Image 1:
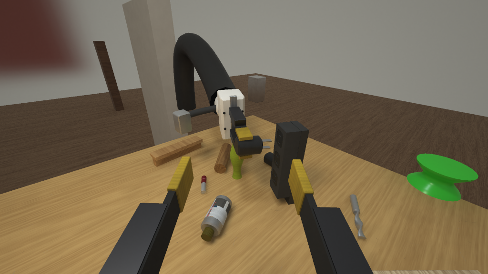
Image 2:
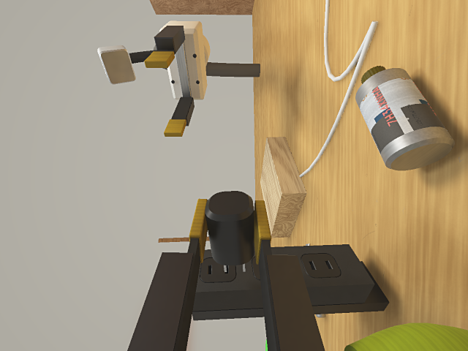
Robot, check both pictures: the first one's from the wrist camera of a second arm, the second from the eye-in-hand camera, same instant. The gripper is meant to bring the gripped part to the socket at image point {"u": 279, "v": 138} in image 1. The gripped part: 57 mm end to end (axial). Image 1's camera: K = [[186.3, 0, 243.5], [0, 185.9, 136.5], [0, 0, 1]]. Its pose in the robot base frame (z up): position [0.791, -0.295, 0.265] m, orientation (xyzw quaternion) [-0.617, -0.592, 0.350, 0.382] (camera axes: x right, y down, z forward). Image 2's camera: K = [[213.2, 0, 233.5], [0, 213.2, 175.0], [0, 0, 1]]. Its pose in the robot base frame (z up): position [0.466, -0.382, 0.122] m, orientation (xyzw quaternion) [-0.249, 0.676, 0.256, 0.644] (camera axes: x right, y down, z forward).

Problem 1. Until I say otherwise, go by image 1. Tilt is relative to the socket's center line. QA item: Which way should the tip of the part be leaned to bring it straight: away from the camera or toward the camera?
The tip should be leaned 3° toward the camera.
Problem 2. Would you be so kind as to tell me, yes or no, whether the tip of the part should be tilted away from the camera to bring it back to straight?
No
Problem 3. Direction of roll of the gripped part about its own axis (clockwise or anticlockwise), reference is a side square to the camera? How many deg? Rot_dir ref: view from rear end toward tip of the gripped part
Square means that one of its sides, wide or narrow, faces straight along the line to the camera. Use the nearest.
Hard to tell from this view: probably between 60° clockwise and 7° clockwise. A closer look or another angle would help.
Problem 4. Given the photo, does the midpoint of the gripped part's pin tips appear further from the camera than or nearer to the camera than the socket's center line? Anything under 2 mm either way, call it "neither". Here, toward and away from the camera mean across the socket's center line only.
further
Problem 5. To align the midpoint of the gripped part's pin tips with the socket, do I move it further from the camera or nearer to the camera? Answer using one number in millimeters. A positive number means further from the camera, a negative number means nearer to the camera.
-12.9
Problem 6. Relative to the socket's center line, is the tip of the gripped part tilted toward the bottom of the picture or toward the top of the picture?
down
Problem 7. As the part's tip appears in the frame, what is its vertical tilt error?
Tip tilted down
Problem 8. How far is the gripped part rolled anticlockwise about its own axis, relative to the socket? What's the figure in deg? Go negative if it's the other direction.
-3
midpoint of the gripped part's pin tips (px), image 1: (270, 143)
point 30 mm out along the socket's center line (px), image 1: (261, 140)
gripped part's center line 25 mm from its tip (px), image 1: (255, 144)
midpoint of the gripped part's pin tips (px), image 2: (234, 268)
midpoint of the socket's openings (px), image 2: (218, 269)
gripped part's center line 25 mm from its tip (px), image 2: (232, 242)
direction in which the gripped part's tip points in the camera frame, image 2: [0.06, 0.87, 0.49]
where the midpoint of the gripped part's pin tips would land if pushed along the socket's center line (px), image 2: (234, 277)
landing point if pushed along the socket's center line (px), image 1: (276, 143)
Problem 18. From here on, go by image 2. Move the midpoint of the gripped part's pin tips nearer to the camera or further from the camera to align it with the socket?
further
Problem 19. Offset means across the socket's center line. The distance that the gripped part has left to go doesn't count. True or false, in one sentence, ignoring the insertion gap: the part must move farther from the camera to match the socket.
True, it must move farther from the camera.
